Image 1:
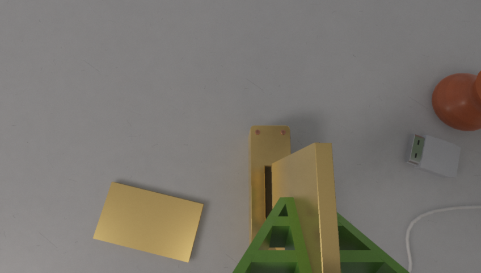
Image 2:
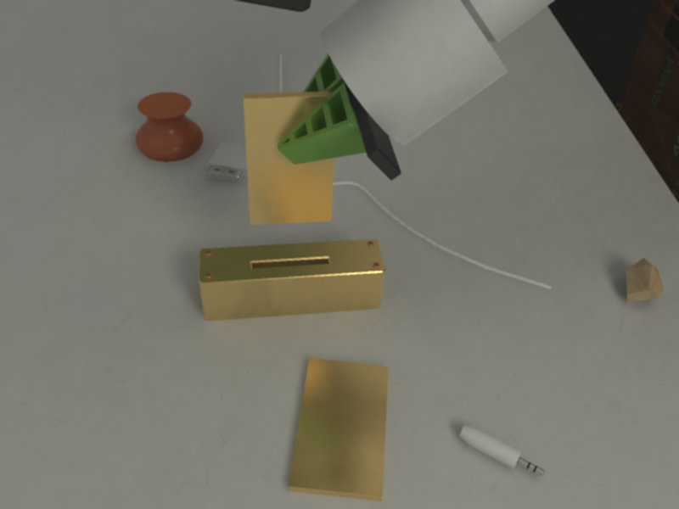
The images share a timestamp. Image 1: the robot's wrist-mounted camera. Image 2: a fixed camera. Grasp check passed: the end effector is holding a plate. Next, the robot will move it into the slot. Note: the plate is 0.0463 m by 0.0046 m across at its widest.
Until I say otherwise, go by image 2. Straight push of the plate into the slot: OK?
Yes. It's lined up and straight, so push it straight in.
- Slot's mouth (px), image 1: (268, 198)
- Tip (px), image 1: (276, 203)
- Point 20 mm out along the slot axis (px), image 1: (273, 201)
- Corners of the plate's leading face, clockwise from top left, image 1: (271, 163), (279, 163), (282, 245), (273, 245)
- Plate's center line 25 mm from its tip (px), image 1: (285, 208)
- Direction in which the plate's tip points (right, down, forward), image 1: [-0.01, 0.18, 0.98]
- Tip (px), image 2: (290, 220)
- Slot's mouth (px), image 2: (290, 262)
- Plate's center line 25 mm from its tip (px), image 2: (290, 185)
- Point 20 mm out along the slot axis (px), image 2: (290, 237)
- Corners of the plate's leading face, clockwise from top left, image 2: (249, 220), (330, 216), (331, 221), (250, 225)
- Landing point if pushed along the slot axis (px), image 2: (290, 262)
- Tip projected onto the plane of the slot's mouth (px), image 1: (269, 199)
